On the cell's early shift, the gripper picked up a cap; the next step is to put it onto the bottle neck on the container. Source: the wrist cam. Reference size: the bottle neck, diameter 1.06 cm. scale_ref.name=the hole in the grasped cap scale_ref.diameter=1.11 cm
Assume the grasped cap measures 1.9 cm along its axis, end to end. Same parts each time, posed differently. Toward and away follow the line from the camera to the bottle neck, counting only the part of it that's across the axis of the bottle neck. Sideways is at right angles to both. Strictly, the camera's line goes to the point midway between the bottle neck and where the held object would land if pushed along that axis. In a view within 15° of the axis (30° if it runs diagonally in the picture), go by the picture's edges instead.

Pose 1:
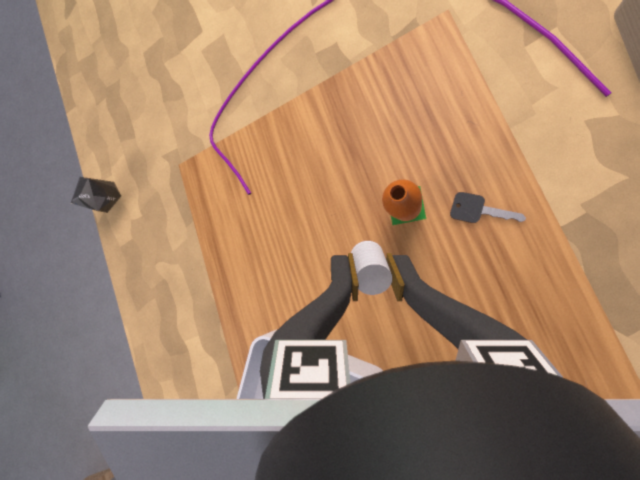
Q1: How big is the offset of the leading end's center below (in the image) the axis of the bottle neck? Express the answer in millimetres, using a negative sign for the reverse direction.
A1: +32

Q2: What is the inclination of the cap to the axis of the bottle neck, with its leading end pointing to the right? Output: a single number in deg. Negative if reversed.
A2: -16

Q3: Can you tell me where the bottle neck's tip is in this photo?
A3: (397, 192)

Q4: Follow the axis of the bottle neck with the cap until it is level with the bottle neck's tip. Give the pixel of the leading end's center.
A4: (381, 247)

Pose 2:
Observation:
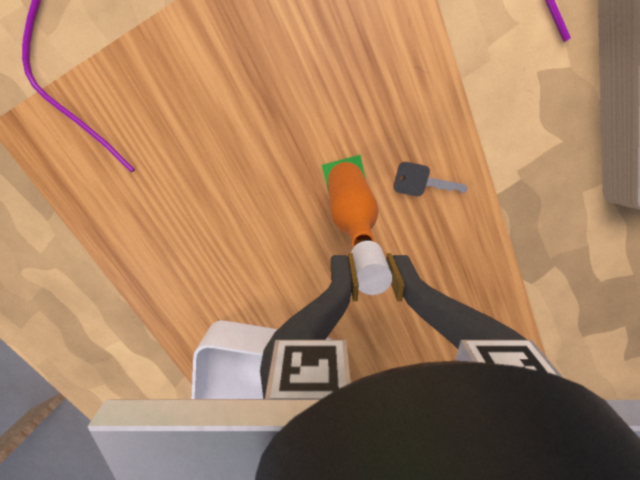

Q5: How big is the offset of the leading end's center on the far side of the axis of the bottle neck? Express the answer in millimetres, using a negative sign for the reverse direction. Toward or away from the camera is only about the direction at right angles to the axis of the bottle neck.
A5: 0

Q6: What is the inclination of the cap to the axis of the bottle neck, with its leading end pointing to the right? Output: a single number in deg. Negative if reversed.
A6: 0

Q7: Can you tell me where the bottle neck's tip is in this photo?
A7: (363, 242)

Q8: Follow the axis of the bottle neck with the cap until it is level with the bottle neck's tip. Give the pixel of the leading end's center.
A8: (363, 243)

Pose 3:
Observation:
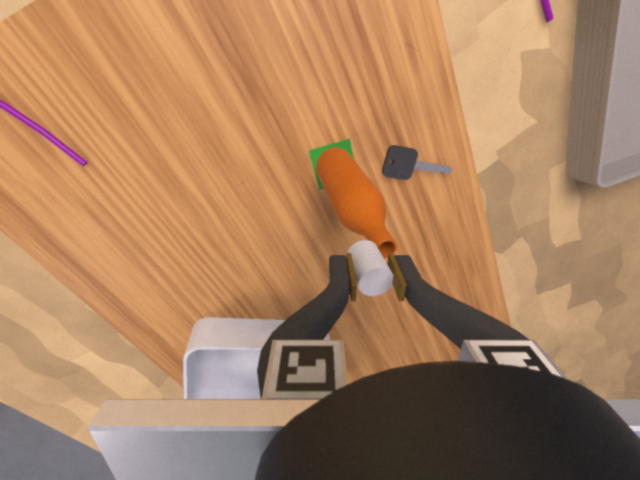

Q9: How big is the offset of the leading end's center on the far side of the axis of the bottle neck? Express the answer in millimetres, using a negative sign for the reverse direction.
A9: -9

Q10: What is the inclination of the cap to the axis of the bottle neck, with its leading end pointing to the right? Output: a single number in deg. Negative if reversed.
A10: +1

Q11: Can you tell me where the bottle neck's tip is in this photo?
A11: (386, 249)

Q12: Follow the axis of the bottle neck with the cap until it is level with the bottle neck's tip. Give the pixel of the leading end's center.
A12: (359, 247)

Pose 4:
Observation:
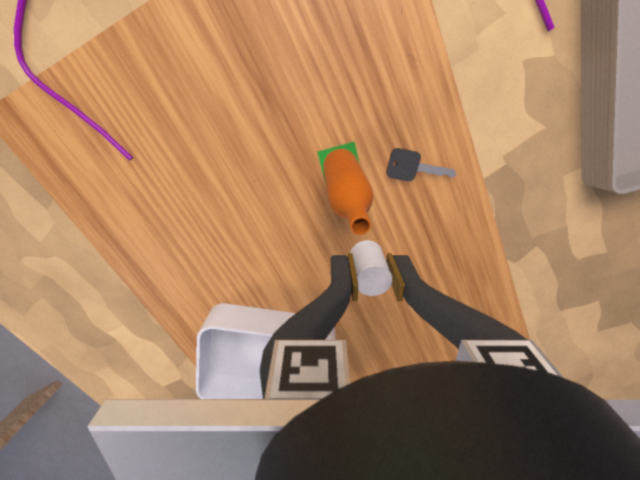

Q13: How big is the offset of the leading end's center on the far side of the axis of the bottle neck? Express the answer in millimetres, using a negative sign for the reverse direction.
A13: 0

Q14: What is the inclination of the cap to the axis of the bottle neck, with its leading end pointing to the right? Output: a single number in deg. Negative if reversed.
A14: 0

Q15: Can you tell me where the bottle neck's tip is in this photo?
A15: (360, 226)

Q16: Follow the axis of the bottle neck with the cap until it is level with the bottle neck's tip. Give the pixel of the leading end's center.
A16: (357, 227)

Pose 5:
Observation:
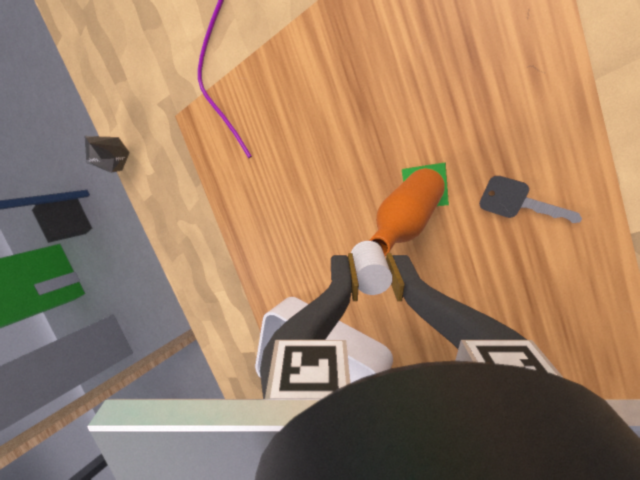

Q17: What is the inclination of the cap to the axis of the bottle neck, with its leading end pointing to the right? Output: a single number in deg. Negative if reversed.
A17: -24

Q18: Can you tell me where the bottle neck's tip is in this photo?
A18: (378, 246)

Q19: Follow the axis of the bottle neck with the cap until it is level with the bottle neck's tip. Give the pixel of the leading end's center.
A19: (375, 244)

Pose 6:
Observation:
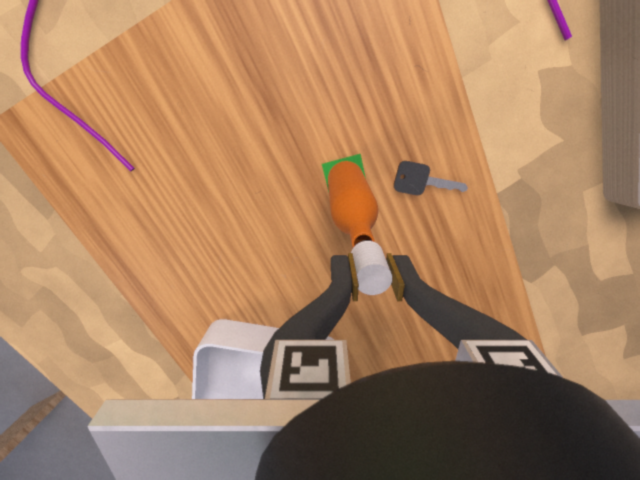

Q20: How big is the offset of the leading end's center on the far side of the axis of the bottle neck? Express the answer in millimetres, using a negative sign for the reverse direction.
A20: 0

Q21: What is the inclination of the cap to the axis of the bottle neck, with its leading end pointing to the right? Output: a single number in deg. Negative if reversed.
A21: 0

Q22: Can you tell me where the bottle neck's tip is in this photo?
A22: (363, 242)

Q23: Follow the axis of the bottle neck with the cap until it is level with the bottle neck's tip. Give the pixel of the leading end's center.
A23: (363, 242)

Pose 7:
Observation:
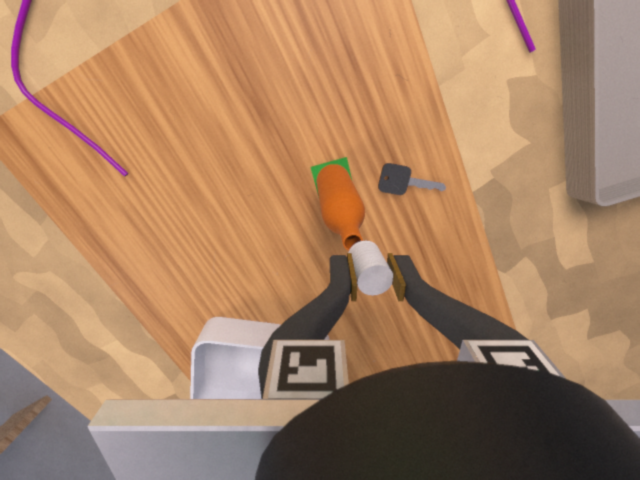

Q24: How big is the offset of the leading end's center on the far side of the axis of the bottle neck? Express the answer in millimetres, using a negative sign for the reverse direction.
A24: -7

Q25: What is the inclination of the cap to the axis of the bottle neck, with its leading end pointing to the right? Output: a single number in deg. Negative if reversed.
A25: -3

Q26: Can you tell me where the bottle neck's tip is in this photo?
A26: (352, 242)

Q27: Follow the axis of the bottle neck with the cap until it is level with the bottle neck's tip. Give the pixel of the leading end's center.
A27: (354, 229)

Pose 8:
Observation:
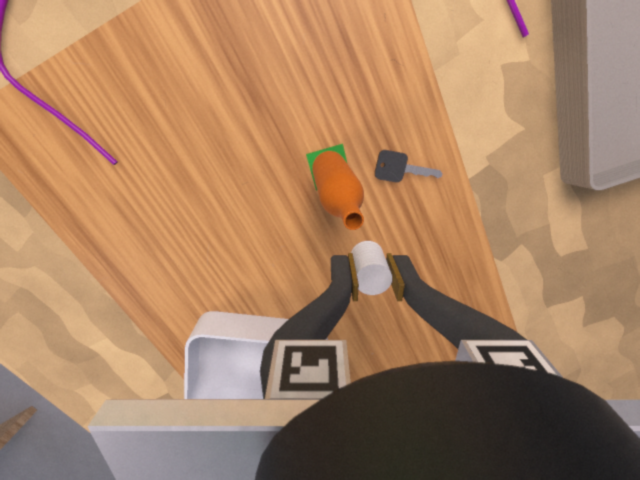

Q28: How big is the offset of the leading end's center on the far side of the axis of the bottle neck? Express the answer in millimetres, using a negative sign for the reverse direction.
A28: +5

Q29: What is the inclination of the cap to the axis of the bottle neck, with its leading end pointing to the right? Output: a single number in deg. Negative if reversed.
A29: +4

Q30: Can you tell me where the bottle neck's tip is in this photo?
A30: (353, 220)

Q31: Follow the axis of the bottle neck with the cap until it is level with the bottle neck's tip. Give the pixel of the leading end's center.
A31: (355, 229)
